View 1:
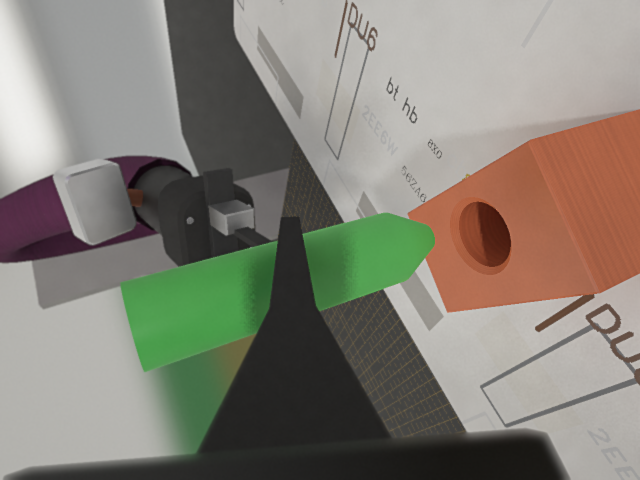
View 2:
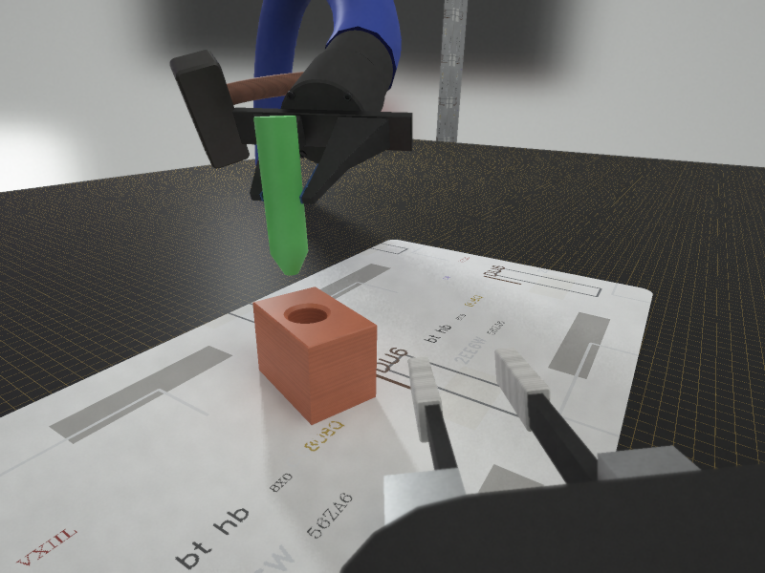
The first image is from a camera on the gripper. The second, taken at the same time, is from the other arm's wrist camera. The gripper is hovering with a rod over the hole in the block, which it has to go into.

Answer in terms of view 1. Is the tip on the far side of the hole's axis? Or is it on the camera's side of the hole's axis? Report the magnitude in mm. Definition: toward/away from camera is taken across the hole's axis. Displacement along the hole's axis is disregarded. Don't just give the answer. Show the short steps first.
View 1: tip at (425, 236), hole at (478, 236)
View 2: tip at (291, 273), hole at (307, 313)
Let g be the gap along the axis, d the offset away from view 1's camera, and s the offset downward in view 1
s ≈ -5.1 mm
In view 1 it looks 12.9 mm out along the axis: 0.76 g + 0.65 d + 0.02 s = 12.9
In view 2 it looks 21.5 mm out along the axis: 0.9 g - 0.39 d + 0.19 s = 21.5
Solving: g = 22.3 mm, d = -6.1 mm
Answer: 6.1 mm to the camera's side

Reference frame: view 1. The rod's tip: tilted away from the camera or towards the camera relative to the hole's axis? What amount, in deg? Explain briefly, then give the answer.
If it were straight, the rod would be seen about 56° from end-on
It's seen about 53° from end-on
Its tail end leans 56 - 53 = 3° towards the camera, so its tip points away from the camera
Answer: 3 degrees away
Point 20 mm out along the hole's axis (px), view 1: (427, 255)
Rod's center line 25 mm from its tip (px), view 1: (349, 260)
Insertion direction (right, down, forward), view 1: [0.89, -0.28, 0.36]
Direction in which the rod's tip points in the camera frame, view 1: [0.89, -0.24, 0.39]
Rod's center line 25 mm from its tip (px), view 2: (286, 226)
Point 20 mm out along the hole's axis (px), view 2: (305, 278)
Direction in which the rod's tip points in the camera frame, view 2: [0.03, 0.93, 0.37]
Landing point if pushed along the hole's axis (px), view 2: (293, 311)
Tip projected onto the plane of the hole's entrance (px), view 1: (485, 216)
